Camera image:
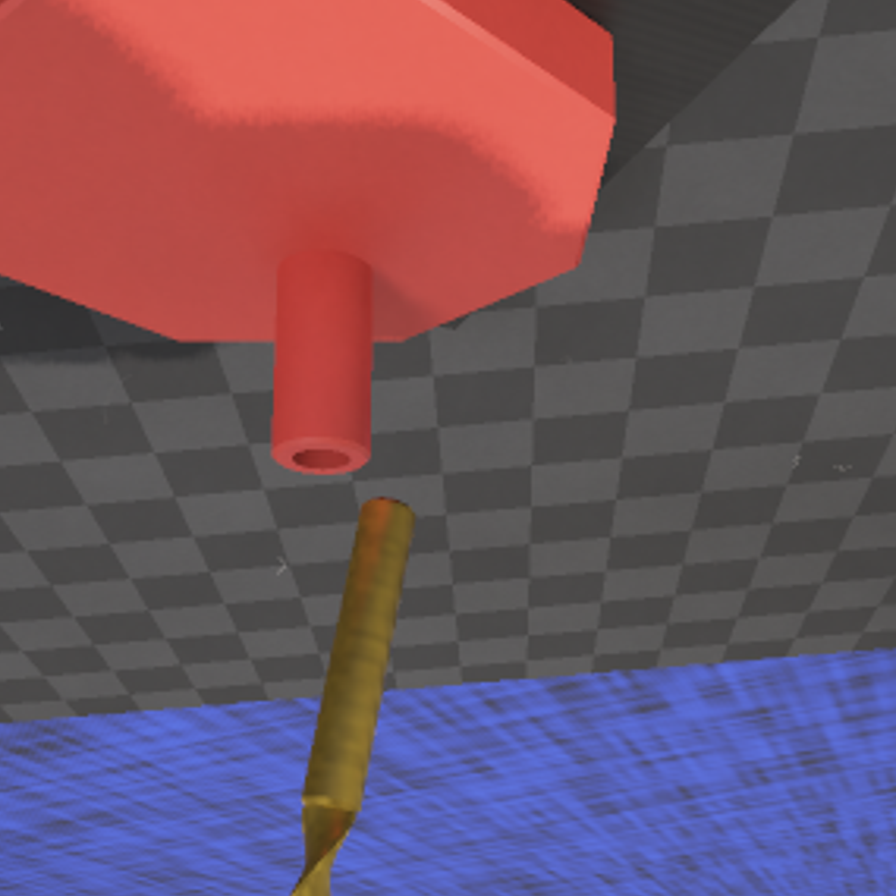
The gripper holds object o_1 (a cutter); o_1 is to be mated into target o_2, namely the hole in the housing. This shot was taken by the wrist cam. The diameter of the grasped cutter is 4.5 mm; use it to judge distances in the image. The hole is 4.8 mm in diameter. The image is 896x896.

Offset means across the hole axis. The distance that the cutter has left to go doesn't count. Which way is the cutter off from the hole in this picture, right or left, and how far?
Right, 6 mm

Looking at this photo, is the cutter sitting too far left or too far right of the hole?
It's sitting too far right.

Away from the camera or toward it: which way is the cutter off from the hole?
toward

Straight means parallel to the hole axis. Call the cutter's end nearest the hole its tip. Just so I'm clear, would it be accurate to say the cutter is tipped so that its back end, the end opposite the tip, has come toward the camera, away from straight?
Yes

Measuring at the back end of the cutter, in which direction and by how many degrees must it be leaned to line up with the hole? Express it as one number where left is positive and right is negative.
-10°

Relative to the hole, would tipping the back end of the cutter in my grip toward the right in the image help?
Yes

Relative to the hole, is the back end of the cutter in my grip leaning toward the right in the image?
No
